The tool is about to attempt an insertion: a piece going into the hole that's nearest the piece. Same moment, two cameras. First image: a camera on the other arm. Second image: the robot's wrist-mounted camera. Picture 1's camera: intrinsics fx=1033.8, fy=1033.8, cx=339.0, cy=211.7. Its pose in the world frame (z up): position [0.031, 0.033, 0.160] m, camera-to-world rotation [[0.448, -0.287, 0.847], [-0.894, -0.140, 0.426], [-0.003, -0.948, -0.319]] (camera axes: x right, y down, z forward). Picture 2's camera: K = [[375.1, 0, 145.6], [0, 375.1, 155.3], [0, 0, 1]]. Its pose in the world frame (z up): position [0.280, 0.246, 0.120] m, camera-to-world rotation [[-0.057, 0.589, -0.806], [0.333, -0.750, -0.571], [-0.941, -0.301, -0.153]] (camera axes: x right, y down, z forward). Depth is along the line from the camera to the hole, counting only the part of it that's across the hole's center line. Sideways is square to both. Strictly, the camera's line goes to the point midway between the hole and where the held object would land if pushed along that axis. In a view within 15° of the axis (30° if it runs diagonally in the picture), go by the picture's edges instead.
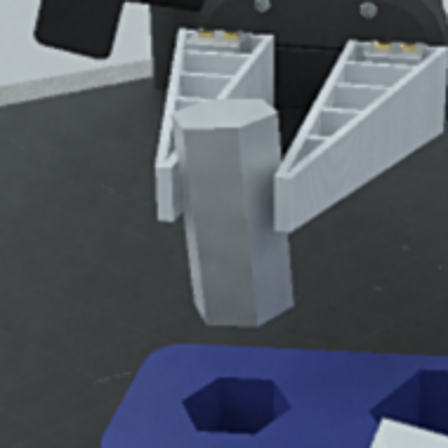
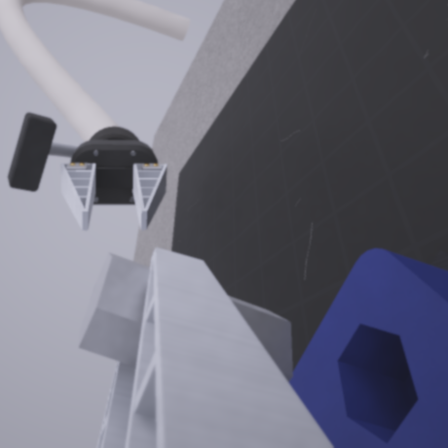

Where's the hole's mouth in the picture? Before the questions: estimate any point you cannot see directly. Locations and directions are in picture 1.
[236, 404]

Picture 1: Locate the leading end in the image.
[243, 304]

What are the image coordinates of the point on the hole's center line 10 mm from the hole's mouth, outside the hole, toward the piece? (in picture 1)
[234, 371]

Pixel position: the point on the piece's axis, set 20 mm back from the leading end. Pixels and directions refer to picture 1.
[235, 229]

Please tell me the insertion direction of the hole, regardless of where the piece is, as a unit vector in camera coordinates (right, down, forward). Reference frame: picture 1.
[0.01, 0.92, 0.39]

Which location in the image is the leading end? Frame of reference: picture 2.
[267, 356]

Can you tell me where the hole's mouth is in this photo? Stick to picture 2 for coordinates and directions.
[372, 377]

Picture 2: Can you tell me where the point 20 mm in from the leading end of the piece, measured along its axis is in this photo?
[199, 332]

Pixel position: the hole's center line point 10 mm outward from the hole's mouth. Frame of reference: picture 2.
[339, 367]

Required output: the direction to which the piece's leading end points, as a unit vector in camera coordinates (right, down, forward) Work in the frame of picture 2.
[0.93, 0.36, 0.09]

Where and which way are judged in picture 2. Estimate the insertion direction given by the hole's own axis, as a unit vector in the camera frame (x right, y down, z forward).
[0.94, 0.32, 0.08]

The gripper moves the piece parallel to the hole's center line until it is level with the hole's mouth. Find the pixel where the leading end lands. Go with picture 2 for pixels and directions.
[366, 386]

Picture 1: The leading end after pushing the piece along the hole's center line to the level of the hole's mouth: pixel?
[249, 405]

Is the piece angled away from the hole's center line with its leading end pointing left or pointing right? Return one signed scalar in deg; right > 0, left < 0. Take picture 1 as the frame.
+3

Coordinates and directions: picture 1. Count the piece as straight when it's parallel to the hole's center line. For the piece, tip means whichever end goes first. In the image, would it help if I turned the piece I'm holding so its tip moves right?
No

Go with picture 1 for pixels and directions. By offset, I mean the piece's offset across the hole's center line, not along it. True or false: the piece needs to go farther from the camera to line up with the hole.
True

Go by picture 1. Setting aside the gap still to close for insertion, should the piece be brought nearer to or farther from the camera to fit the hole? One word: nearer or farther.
farther

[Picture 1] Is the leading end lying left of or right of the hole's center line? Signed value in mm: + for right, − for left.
+3

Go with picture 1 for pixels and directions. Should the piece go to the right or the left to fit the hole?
It should go to the left.

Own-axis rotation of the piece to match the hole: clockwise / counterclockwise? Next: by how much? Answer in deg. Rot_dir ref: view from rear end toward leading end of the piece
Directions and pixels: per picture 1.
3° counterclockwise

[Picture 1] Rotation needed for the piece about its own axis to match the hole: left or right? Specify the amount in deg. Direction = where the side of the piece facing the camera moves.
3° right

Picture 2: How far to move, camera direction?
2 mm toward the camera.

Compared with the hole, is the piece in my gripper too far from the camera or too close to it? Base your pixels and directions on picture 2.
It's too far from the camera.
